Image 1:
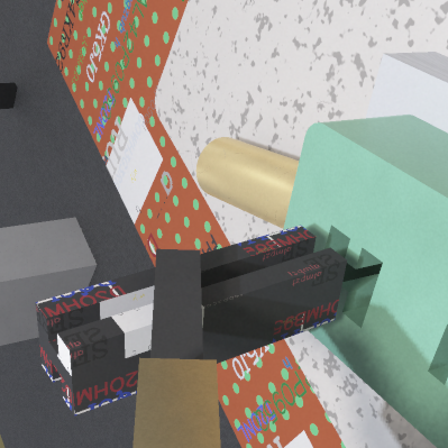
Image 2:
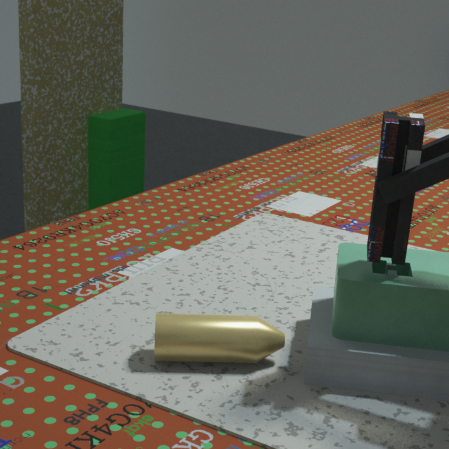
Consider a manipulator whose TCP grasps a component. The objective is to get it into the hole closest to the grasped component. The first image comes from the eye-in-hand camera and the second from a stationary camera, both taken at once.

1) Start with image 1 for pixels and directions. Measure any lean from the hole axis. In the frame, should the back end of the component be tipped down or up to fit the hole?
up
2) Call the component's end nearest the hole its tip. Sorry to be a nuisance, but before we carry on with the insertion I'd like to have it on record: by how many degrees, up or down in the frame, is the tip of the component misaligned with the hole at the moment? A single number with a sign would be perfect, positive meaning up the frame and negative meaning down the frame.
+4.8°
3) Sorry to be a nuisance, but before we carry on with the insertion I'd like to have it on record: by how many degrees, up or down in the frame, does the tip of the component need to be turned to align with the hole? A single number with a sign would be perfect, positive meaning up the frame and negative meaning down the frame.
-4.8°
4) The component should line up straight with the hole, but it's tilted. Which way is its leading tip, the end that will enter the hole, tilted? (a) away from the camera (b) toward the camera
b
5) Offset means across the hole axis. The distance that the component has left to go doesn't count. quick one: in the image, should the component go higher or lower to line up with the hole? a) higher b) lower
b
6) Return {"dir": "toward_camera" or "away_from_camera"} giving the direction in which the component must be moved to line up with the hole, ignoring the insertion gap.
{"dir": "toward_camera"}
